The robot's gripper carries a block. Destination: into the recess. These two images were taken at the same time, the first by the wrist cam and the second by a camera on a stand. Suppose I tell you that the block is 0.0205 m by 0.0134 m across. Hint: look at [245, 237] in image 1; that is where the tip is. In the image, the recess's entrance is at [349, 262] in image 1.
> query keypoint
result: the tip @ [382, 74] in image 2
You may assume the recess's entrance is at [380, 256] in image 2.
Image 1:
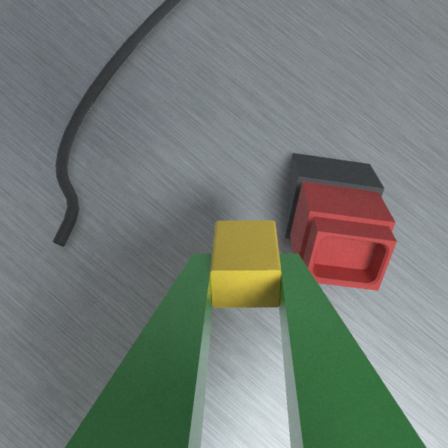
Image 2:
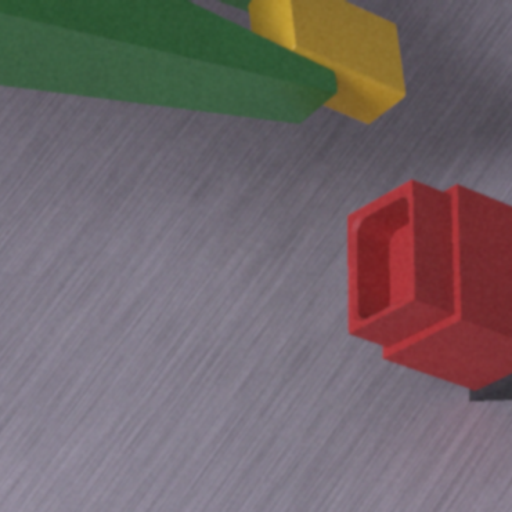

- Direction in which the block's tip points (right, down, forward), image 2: [0.69, 0.23, 0.69]
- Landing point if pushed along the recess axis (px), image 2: [401, 82]
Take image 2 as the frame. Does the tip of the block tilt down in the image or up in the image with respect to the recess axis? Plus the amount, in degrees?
0 degrees
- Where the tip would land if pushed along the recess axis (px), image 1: [245, 229]
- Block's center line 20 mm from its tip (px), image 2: [312, 43]
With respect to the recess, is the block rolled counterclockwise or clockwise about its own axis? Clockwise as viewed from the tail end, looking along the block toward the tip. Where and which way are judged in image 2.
Counterclockwise
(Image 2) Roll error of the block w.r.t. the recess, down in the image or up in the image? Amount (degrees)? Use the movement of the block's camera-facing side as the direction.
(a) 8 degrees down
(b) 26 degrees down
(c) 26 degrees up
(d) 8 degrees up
d
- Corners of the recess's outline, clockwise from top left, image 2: [353, 220], [406, 191], [408, 293], [354, 321]
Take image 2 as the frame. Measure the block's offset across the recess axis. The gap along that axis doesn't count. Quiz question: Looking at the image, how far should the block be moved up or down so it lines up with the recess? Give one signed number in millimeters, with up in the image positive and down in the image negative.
-37.7 mm
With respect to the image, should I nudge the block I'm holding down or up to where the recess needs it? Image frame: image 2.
down
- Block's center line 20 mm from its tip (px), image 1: [245, 268]
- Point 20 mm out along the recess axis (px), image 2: [308, 230]
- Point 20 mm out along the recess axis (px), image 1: [360, 294]
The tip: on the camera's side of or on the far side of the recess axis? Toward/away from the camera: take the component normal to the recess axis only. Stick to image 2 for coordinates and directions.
Far side
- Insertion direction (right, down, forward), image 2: [0.70, 0.23, 0.68]
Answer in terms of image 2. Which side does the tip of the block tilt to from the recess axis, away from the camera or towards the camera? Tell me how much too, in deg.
1 degree away
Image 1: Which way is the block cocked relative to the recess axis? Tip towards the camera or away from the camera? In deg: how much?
1 degree away
